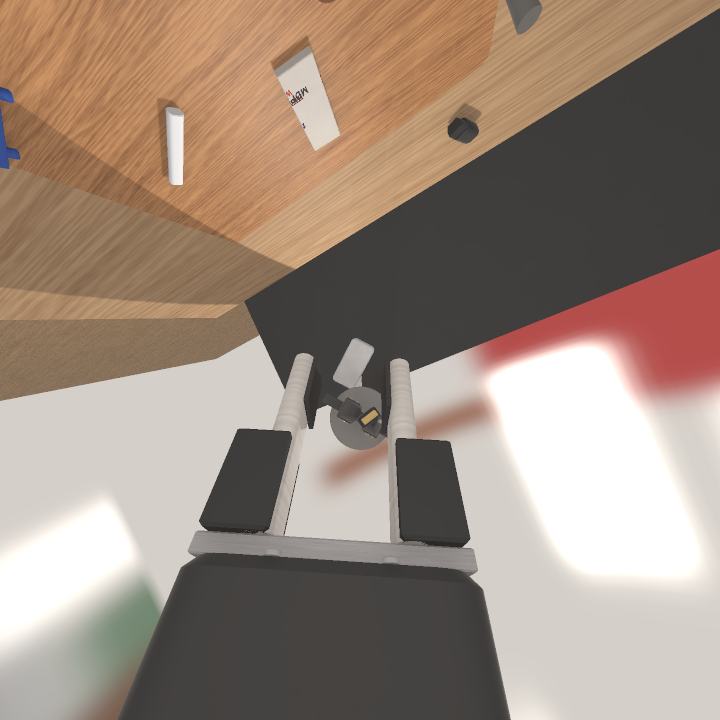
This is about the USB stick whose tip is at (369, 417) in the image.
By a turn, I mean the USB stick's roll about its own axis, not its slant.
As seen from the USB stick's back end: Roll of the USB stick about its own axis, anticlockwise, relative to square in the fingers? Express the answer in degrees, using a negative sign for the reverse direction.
25.0
